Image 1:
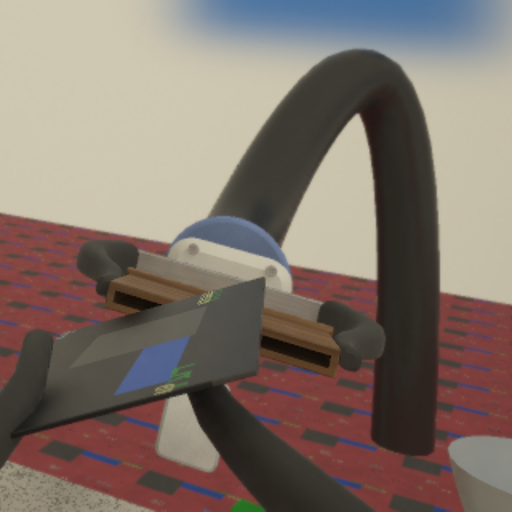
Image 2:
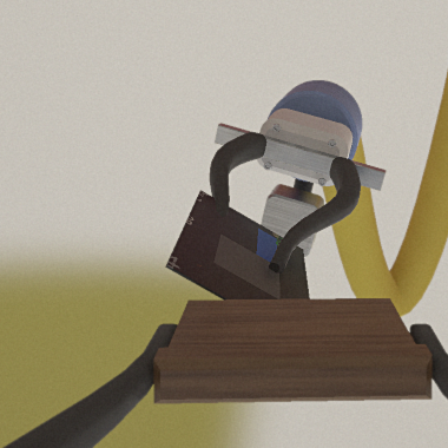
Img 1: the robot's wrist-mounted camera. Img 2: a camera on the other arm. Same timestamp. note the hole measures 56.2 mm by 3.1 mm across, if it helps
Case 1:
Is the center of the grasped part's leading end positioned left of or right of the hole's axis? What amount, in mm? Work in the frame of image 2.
14.6 mm left
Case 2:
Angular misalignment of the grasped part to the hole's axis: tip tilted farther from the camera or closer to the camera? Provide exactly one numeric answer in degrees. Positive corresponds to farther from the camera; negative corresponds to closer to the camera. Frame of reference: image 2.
+6
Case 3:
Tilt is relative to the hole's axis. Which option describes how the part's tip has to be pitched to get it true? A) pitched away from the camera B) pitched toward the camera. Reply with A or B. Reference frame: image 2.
B
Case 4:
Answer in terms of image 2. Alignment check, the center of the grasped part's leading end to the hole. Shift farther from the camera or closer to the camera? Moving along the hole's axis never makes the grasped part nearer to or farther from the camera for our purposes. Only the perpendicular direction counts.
closer
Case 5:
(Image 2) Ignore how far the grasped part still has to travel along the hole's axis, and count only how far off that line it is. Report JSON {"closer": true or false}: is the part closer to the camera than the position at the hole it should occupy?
{"closer": false}
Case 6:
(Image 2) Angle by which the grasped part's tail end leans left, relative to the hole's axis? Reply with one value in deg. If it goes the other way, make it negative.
0
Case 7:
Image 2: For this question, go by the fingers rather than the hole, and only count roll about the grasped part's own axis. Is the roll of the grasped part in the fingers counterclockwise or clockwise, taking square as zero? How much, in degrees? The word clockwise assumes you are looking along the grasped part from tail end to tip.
17° counterclockwise
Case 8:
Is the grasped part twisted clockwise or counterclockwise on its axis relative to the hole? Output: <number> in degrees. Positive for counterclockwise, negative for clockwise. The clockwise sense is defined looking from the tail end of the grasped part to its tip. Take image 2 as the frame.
+31
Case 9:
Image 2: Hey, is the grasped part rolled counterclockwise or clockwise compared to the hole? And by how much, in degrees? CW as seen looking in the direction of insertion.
31° counterclockwise
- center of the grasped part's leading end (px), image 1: (162,306)
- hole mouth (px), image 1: (218,328)
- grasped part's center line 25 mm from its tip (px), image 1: (147,328)
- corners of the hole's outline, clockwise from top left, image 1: (115,290), (331,355), (328,368), (112,302)
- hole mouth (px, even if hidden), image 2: (289,310)
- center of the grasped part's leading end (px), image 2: (241,308)
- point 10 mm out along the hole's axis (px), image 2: (288,299)
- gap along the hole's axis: 6.5 mm
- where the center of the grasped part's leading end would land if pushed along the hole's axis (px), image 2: (240,316)
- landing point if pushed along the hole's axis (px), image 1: (164,304)
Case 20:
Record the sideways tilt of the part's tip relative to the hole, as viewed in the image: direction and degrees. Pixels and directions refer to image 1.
Right, 2°
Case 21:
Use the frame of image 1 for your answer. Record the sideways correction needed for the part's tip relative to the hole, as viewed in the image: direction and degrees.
Left, 2°
